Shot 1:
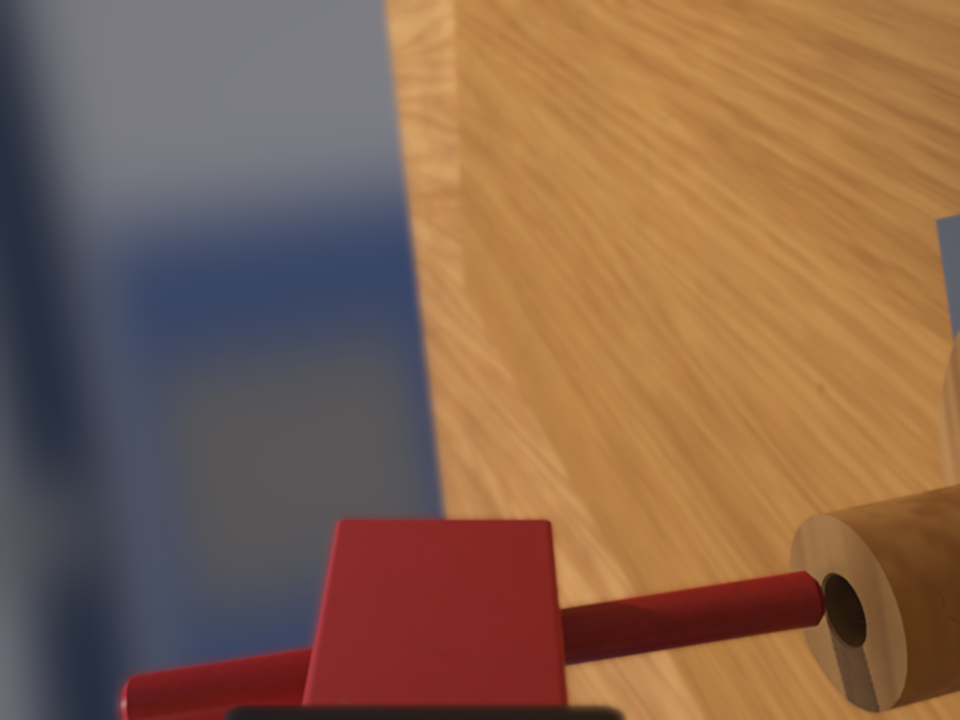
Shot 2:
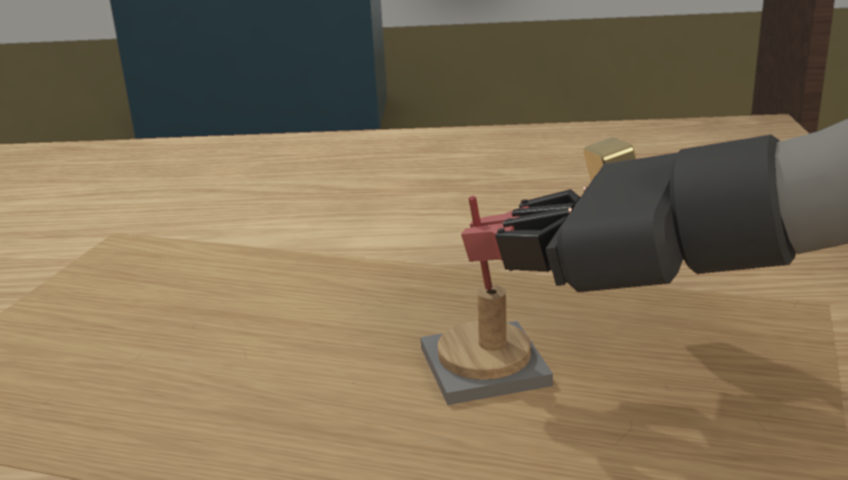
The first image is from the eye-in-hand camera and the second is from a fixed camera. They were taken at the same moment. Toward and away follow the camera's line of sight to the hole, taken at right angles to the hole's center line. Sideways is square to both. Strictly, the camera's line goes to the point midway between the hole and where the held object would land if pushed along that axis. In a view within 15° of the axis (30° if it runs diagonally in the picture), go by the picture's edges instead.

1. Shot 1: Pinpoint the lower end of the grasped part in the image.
[816, 596]
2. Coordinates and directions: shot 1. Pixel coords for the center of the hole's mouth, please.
[842, 611]
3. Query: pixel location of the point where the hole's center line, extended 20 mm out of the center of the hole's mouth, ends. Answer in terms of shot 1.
[648, 658]
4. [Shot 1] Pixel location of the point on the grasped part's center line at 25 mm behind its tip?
[562, 637]
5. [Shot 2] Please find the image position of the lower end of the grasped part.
[488, 288]
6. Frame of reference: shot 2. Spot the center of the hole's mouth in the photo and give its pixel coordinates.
[491, 291]
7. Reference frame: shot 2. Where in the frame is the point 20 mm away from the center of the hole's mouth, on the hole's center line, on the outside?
[491, 263]
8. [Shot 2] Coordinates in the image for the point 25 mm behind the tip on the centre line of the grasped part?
[482, 254]
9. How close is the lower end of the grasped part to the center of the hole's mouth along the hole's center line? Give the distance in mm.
1.7 mm
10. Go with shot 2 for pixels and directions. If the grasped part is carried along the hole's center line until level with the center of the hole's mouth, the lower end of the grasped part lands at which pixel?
[488, 290]
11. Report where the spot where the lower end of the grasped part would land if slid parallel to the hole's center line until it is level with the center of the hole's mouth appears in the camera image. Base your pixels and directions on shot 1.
[832, 593]
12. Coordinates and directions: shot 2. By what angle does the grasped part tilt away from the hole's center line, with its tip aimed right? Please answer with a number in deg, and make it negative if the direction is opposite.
8
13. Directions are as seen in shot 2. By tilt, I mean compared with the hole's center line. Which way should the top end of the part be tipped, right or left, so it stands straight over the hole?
It should be tipped right.
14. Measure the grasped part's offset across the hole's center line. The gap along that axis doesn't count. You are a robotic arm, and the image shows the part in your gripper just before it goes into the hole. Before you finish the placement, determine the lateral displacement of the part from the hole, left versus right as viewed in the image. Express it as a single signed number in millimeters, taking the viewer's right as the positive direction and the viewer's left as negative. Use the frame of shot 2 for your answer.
-1.7 mm
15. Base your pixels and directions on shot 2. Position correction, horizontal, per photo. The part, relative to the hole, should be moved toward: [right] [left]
Right
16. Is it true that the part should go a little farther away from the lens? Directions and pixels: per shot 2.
No
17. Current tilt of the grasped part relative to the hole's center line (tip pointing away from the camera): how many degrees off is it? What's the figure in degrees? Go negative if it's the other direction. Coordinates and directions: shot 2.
1
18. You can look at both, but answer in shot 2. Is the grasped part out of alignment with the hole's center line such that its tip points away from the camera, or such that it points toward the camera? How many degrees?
away, 1°
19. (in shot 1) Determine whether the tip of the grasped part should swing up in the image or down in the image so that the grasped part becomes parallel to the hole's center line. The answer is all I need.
up
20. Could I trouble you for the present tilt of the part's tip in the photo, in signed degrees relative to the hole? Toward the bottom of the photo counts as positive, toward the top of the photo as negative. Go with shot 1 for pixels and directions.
+4°
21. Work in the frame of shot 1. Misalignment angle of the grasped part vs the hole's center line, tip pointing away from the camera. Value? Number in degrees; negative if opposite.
-7
